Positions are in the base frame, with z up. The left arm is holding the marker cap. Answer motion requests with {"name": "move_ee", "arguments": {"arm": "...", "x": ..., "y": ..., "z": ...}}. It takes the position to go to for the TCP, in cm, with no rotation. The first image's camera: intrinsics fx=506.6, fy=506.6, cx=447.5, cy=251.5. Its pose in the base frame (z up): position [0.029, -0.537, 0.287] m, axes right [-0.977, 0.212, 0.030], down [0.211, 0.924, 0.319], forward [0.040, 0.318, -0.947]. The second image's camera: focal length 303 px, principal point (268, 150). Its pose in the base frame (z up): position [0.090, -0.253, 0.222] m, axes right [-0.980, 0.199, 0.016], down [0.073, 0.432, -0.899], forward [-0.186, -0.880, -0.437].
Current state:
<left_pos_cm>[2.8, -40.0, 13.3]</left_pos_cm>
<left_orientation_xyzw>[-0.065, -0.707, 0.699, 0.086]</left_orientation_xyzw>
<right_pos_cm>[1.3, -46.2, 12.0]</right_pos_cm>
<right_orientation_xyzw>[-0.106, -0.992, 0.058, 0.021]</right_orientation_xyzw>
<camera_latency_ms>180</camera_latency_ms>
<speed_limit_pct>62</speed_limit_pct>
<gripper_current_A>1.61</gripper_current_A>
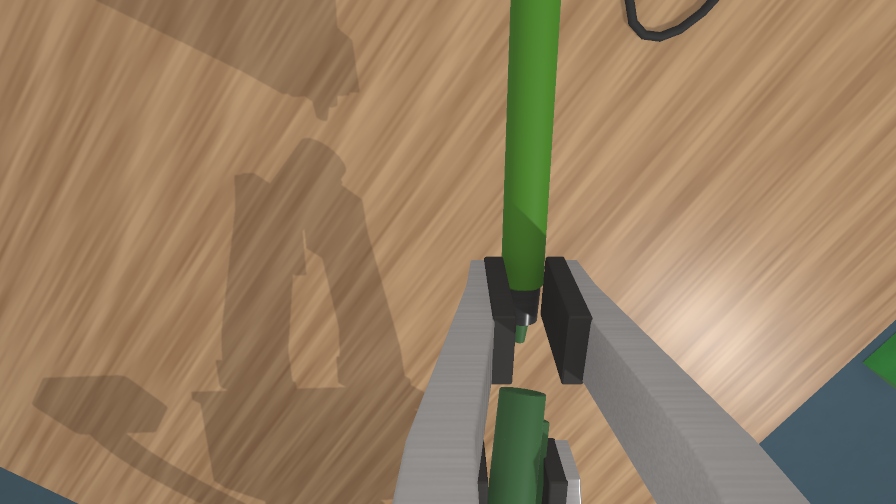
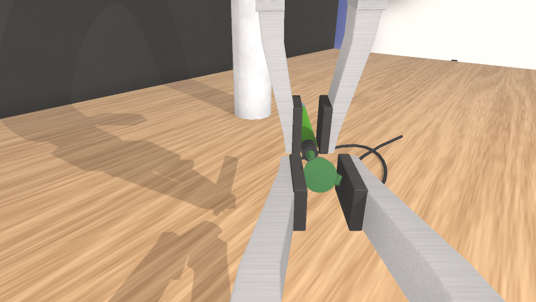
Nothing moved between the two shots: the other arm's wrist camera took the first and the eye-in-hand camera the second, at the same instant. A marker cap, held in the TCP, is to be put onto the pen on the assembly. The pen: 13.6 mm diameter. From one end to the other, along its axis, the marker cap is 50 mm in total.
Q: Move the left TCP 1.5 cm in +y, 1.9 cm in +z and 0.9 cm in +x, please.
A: {"name": "move_ee", "arguments": {"arm": "left", "x": 3.7, "y": -38.5, "z": 15.2}}
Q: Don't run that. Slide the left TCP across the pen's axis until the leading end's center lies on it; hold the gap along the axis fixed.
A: {"name": "move_ee", "arguments": {"arm": "left", "x": 3.0, "y": -40.0, "z": 13.0}}
